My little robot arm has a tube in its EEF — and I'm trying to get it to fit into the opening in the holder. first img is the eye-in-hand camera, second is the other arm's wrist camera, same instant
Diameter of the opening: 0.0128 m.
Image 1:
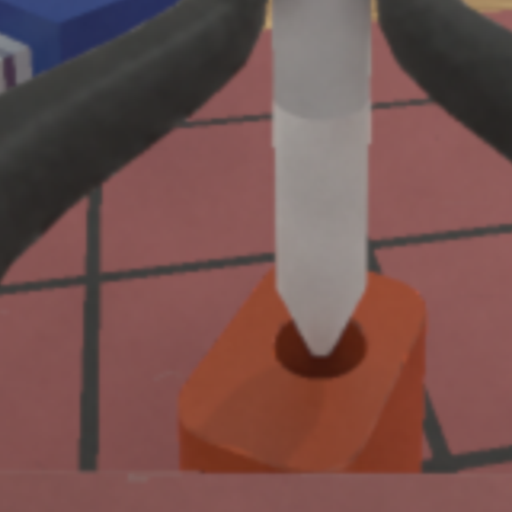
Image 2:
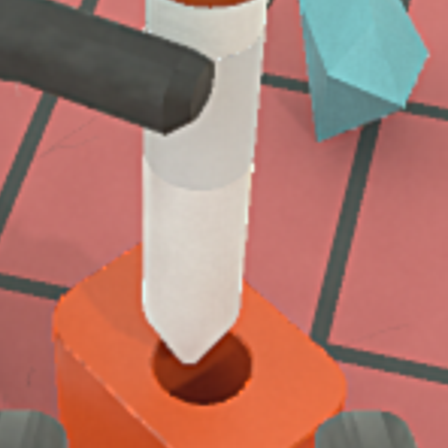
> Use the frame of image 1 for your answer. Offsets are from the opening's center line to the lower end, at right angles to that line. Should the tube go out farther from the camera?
Yes
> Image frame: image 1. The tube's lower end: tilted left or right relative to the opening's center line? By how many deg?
0°
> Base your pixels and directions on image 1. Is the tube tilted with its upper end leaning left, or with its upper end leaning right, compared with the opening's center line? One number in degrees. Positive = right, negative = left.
0
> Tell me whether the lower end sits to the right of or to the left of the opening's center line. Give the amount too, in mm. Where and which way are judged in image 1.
0.1 mm right
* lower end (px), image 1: (320, 347)
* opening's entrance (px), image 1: (320, 342)
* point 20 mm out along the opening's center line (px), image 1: (320, 218)
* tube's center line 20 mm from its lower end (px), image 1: (321, 221)
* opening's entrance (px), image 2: (202, 362)
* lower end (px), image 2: (189, 354)
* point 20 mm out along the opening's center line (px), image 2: (208, 265)
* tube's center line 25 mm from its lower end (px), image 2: (195, 229)
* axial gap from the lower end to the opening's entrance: 0.9 mm
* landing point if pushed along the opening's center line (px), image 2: (188, 357)
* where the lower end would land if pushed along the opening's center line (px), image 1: (320, 352)
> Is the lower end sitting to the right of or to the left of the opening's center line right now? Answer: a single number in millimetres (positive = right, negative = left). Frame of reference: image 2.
-1.8
